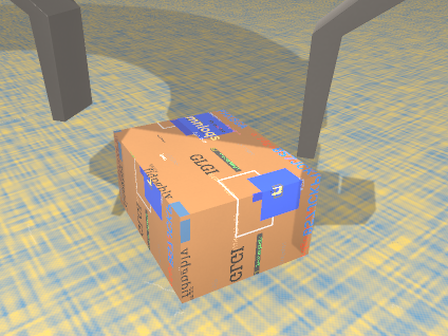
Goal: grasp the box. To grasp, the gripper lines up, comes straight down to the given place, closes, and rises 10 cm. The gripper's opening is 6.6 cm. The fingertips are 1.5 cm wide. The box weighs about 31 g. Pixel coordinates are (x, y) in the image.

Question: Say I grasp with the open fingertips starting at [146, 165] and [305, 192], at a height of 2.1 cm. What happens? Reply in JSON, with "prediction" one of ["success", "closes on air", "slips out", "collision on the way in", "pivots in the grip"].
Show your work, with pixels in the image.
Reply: Way in: a finger hits the box at [135, 143].
Answer: {"prediction": "collision on the way in"}
